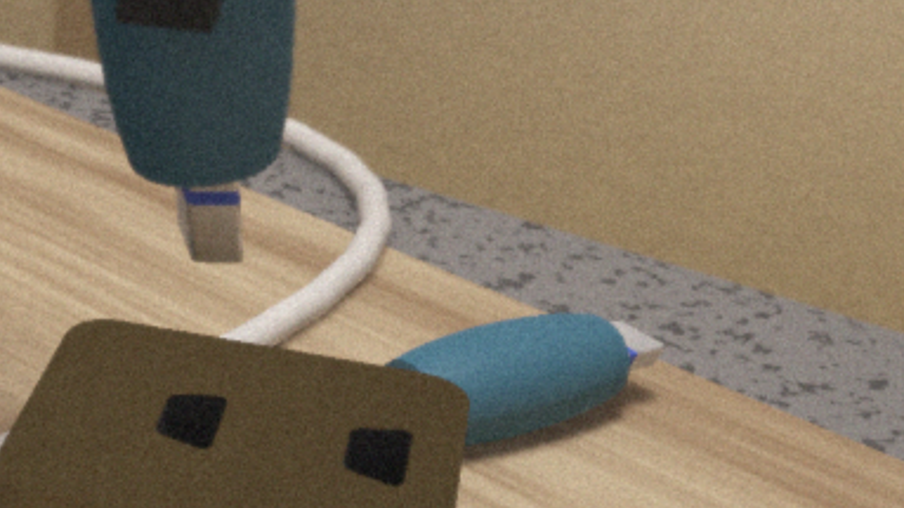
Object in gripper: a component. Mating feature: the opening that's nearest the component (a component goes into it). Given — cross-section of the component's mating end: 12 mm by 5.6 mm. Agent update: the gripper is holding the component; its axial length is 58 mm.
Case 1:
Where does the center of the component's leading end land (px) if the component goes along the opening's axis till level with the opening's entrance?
(187, 432)
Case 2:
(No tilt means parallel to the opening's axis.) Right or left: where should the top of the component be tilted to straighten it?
right
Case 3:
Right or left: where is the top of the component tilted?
left
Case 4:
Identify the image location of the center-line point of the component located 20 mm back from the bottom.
(197, 80)
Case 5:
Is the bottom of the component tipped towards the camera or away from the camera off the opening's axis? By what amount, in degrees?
Away, 8°
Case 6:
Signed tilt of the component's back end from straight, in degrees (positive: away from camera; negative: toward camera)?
-8°
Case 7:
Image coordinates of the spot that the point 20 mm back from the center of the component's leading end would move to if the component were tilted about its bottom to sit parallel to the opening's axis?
(228, 71)
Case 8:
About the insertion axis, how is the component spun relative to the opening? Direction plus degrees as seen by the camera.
CCW 21°
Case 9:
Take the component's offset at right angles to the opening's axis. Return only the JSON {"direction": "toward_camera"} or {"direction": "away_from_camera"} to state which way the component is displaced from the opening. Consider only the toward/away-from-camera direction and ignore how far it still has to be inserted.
{"direction": "toward_camera"}
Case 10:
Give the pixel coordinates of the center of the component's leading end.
(208, 240)
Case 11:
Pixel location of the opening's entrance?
(190, 418)
